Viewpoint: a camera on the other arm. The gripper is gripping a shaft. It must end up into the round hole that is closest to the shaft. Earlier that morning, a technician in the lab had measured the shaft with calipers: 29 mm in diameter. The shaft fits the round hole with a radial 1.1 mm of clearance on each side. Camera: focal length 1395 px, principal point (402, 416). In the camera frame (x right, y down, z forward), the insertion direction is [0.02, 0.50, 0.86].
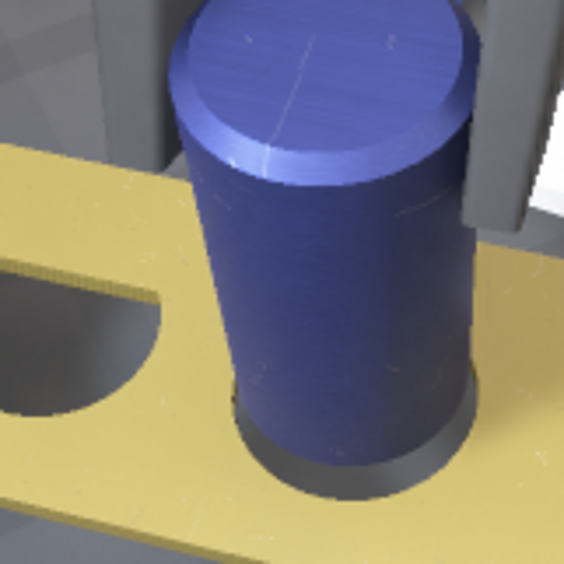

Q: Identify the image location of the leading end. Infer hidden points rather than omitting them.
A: (353, 372)
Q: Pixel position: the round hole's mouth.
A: (355, 390)
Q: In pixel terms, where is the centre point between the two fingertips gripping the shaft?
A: (338, 152)
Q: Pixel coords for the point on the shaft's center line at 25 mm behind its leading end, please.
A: (343, 251)
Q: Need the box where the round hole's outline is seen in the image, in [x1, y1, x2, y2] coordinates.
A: [232, 290, 477, 500]
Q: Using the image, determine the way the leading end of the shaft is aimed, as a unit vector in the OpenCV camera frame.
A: [0.02, 0.50, 0.86]
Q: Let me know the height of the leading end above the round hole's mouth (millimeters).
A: 3.0
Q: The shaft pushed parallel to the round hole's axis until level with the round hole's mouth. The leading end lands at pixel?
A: (354, 384)
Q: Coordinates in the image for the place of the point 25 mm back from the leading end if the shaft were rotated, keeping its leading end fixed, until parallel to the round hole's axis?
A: (342, 250)
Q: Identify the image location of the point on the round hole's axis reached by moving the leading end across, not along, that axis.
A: (354, 378)
